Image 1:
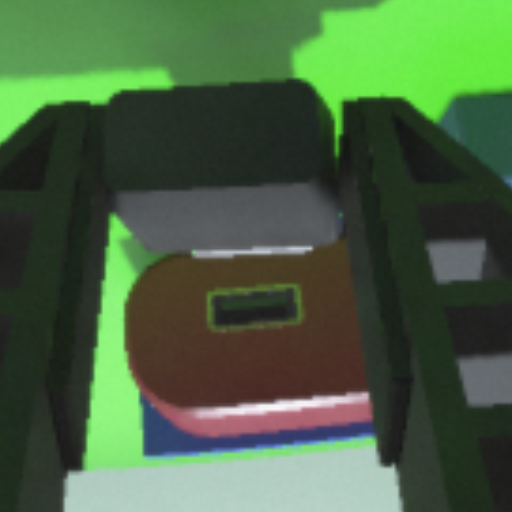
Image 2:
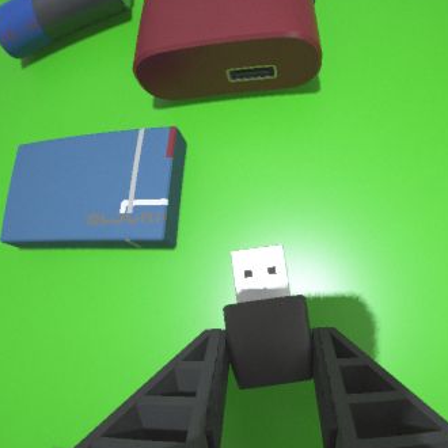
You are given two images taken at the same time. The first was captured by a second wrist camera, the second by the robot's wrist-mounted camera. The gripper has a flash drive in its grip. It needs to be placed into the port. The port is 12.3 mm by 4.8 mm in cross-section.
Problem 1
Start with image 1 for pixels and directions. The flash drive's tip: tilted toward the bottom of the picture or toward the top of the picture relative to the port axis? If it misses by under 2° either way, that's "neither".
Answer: neither
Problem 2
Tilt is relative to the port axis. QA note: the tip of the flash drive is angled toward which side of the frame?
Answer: Right
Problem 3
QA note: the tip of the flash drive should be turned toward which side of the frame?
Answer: Left
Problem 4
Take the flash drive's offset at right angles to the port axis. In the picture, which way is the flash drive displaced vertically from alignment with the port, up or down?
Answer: Down
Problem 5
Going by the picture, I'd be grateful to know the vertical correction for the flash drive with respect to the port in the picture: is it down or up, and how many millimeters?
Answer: Up, 2.0 mm
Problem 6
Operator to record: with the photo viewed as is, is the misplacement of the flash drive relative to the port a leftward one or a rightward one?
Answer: Rightward
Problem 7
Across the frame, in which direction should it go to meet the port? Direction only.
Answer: left
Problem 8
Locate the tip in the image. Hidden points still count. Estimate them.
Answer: (253, 233)
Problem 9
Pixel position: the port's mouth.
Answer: (254, 307)
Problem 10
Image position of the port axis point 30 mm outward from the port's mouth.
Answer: (250, 261)
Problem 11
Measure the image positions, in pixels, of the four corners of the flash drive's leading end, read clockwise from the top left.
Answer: (193, 214), (311, 208), (313, 251), (194, 257)
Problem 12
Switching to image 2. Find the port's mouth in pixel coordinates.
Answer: (251, 73)
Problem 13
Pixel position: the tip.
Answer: (256, 249)
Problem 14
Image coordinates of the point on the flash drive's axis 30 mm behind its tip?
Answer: (275, 380)
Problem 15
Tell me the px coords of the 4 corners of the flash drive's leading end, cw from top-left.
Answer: (230, 251), (283, 243), (282, 248), (231, 255)
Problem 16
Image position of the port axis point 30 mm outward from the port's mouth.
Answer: (255, 169)
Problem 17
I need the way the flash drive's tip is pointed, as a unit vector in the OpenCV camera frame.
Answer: [-0.14, -0.98, 0.12]
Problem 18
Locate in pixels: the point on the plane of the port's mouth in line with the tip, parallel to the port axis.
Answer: (249, 69)
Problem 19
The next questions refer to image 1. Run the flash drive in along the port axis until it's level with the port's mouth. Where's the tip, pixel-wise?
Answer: (258, 321)
